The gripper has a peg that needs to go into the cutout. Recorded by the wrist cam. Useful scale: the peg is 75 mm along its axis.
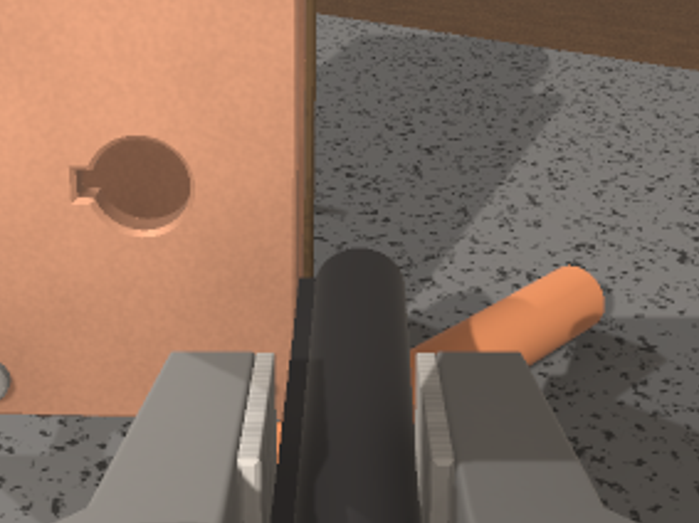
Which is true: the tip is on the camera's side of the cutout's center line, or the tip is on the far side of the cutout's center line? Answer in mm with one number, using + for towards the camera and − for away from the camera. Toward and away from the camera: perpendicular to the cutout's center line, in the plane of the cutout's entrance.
-7.2

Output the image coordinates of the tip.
(359, 289)

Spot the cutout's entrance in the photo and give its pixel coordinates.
(140, 187)

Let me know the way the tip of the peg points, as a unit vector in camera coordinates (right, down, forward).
[0.02, -0.38, 0.92]

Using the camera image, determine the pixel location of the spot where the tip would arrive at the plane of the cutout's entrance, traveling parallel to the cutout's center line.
(359, 284)

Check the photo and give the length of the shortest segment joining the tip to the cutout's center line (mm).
28.0
